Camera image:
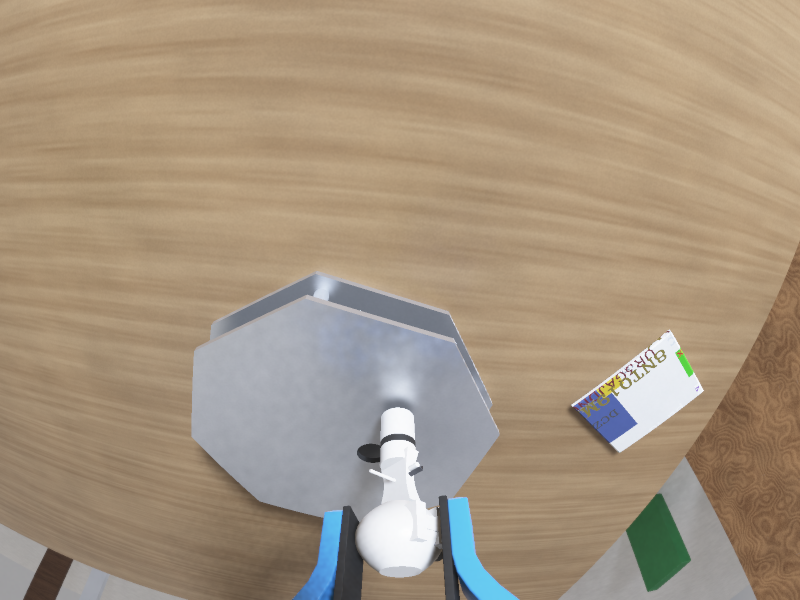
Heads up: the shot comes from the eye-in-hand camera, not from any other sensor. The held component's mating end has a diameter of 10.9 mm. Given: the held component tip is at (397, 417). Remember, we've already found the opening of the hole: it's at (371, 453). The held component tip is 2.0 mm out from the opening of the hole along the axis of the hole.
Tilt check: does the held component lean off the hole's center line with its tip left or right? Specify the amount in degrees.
Left, 1.7°
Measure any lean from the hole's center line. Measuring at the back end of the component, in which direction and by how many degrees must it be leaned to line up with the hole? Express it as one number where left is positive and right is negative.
+1.7°
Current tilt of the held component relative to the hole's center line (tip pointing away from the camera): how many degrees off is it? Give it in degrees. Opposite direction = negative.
-7.9
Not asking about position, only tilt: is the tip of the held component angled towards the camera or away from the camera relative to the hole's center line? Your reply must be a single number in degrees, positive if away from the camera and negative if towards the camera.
-7.9
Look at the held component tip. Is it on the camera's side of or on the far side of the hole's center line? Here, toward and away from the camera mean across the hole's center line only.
Camera's side
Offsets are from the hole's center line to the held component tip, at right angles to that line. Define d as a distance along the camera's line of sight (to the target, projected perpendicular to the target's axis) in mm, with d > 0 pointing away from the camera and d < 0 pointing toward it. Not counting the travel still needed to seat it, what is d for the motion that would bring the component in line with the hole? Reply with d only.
21.8
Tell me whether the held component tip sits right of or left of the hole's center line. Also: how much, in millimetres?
Right, 8.3 mm
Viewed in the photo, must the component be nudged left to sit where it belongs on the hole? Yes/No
Yes
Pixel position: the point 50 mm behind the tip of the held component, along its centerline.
(400, 562)
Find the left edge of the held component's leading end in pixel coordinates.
(381, 416)
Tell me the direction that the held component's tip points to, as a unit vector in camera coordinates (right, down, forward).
[-0.02, -0.60, 0.80]
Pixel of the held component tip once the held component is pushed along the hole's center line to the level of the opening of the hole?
(397, 413)
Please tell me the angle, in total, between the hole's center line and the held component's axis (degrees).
8.1°
